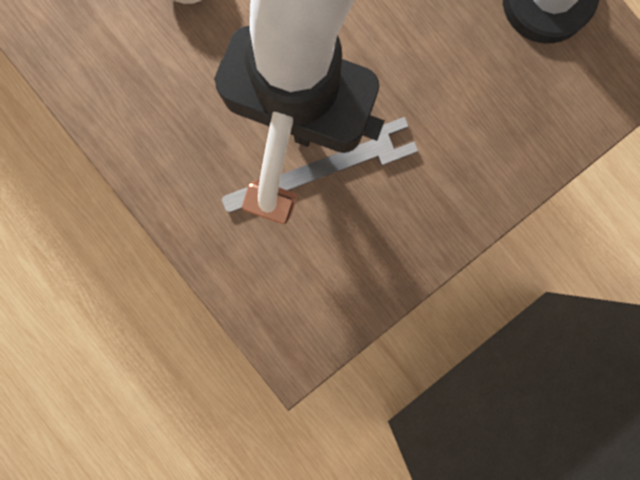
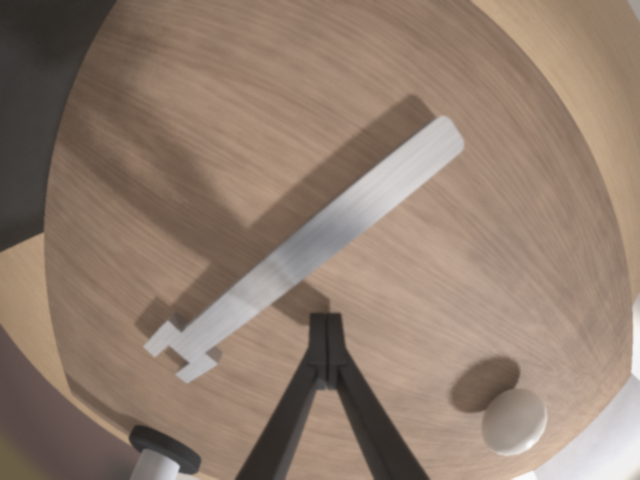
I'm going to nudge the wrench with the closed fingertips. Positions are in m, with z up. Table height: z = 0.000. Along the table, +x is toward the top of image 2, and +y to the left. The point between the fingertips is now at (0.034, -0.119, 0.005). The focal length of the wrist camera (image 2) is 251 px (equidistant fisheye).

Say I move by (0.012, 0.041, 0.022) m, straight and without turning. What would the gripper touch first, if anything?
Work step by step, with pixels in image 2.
Path of the gripper's tip: (325, 326) to (223, 332)
Height above the table: 0.005 m to 0.027 m
Nothing is in the way.
Answer: Nothing
